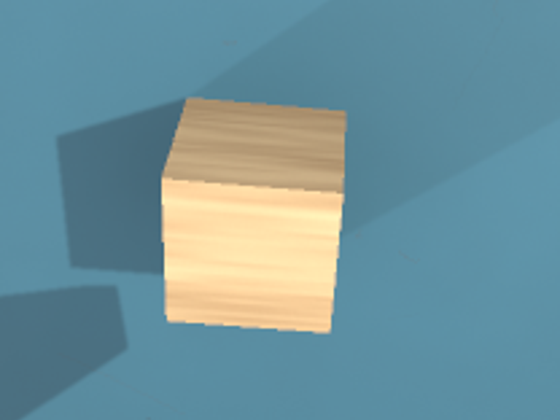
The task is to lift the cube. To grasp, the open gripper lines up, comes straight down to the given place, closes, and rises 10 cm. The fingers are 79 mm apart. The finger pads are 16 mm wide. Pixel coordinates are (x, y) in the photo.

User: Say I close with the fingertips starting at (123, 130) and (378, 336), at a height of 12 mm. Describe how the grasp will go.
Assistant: It's held firmly, and lifts cleanly.
